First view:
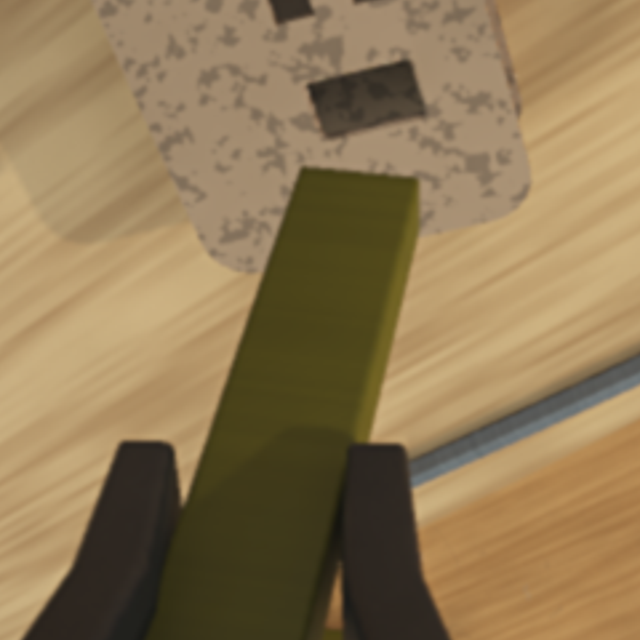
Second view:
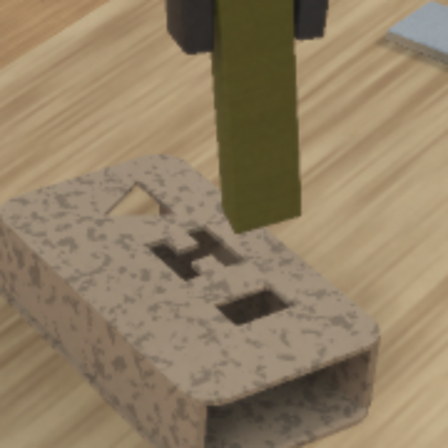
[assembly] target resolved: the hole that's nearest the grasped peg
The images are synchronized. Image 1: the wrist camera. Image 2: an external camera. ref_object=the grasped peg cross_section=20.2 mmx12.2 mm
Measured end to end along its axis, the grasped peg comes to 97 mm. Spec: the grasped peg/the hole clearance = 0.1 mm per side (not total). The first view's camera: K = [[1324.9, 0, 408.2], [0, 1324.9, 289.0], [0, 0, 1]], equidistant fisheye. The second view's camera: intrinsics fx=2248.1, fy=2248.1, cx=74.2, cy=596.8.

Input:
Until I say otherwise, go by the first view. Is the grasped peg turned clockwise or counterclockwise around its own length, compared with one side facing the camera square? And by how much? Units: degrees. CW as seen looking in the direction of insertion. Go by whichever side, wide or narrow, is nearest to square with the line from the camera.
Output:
14° counterclockwise

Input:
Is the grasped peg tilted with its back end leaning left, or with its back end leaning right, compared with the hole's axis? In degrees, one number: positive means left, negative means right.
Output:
9

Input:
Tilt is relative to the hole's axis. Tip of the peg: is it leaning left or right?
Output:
Right.

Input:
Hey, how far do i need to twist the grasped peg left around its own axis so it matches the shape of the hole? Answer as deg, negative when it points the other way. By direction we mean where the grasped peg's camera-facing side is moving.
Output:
16

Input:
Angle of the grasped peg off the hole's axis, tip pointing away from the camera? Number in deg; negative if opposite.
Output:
-7

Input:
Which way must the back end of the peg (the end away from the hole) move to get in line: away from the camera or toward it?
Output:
Toward it
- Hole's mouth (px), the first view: (365, 100)
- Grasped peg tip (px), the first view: (360, 197)
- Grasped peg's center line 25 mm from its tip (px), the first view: (329, 304)
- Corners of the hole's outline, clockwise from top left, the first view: (303, 85), (409, 59), (427, 115), (323, 140)
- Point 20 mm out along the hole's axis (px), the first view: (362, 160)
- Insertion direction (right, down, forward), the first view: [0.00, -0.63, 0.78]
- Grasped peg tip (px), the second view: (261, 213)
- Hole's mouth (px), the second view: (253, 304)
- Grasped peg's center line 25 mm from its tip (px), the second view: (258, 144)
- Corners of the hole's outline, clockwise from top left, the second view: (212, 303), (269, 283), (294, 304), (237, 325)
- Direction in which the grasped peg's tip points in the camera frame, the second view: [0.11, 0.62, 0.77]
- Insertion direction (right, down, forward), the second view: [-0.02, 0.73, 0.68]
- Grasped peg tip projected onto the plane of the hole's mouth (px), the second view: (253, 304)
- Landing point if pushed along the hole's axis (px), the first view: (365, 100)
